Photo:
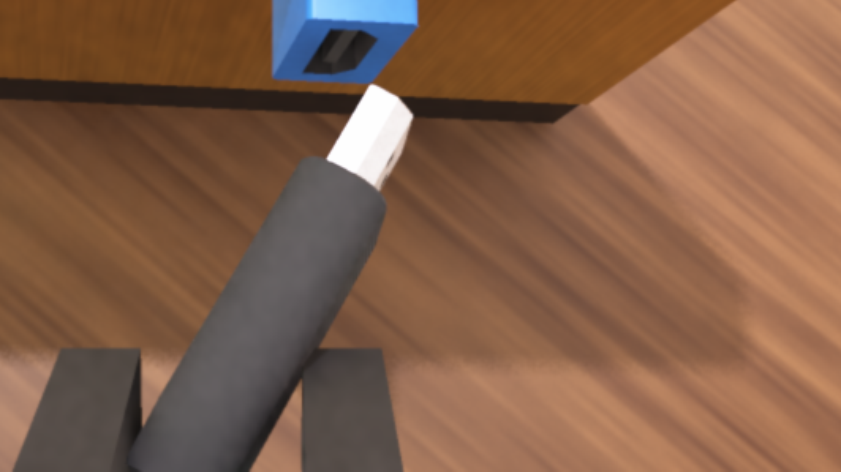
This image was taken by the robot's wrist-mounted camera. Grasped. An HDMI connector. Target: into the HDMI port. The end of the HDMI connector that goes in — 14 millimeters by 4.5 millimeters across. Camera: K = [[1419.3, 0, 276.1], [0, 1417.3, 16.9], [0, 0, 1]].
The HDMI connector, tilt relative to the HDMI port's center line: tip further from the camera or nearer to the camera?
further
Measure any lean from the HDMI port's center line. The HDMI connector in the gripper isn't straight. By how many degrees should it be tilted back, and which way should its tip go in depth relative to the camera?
9°, tip toward the camera
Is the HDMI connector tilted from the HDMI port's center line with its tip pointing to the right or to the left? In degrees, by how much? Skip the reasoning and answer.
29 degrees right
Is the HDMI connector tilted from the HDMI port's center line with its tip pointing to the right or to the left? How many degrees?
29 degrees right
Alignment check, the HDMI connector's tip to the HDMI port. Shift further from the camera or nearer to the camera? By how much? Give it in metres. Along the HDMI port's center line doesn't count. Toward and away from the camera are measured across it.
0.0003 m further
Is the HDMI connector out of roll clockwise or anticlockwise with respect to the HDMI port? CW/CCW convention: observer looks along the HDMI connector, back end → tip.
anticlockwise
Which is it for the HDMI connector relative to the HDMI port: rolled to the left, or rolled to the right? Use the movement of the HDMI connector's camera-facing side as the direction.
left
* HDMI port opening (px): (341, 53)
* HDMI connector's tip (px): (387, 121)
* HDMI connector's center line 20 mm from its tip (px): (282, 302)
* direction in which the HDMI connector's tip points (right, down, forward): [0.50, -0.78, 0.38]
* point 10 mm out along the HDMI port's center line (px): (342, 154)
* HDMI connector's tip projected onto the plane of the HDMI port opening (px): (385, 51)
